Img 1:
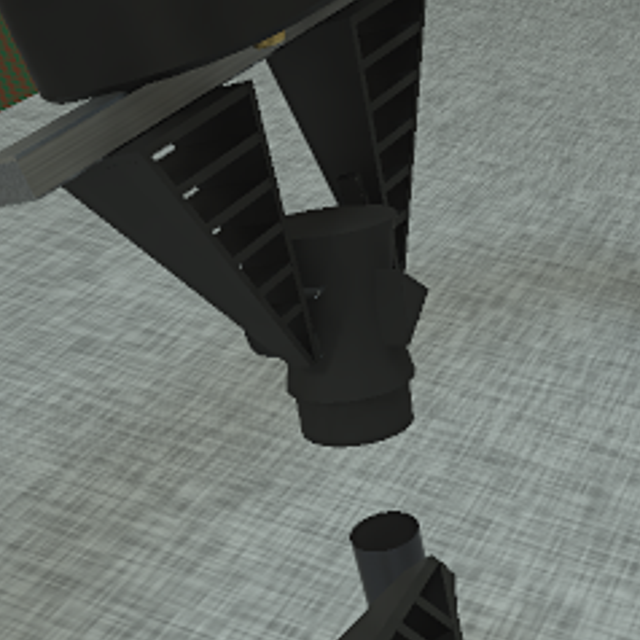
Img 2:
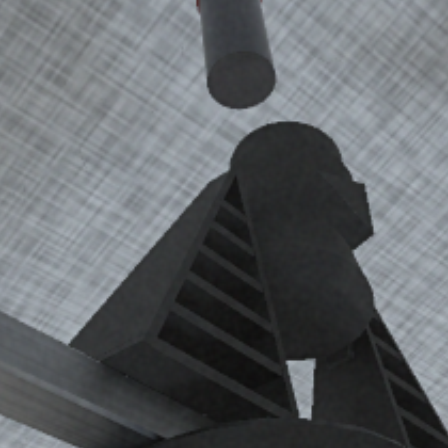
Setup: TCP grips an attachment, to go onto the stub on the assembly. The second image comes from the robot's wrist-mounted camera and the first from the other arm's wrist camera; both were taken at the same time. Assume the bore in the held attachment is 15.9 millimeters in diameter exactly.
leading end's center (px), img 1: (358, 425)
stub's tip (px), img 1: (384, 531)
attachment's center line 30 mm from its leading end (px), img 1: (334, 271)
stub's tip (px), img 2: (241, 81)
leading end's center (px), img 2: (285, 168)
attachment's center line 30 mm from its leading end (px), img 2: (291, 270)
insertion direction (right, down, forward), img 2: [-0.04, -0.68, 0.73]
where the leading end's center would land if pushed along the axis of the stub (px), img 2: (268, 84)
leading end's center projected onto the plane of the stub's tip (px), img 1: (387, 546)

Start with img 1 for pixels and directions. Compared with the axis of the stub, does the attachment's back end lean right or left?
right

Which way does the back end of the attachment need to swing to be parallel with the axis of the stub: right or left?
left

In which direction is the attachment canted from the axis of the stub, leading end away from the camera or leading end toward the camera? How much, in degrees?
toward, 6.5 deg

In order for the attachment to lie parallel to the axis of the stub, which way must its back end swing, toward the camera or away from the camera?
toward

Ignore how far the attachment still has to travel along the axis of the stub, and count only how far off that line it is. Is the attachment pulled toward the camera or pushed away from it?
pulled

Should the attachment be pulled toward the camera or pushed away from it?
pushed

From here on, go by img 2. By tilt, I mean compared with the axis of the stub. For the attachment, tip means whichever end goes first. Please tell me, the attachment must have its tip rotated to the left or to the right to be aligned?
To the left.
